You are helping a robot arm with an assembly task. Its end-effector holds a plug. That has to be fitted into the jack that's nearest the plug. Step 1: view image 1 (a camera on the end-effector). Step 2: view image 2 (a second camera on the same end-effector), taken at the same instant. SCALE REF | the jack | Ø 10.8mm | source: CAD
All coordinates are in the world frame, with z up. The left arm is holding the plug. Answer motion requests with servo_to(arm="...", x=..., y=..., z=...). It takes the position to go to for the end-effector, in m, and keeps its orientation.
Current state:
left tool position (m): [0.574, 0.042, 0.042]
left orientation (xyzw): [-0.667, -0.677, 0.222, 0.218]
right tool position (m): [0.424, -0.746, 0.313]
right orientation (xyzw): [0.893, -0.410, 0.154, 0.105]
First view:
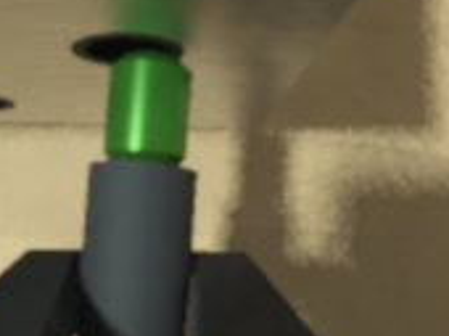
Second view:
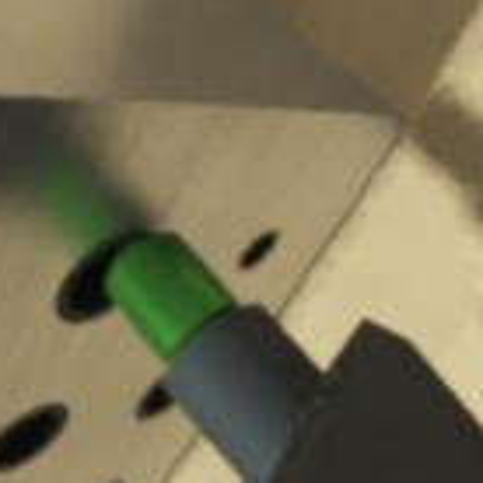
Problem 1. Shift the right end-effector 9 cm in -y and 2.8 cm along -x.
servo_to(arm="right", x=0.396, y=-0.836, z=0.313)

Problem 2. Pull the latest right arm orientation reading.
[0.893, -0.410, 0.154, 0.105]
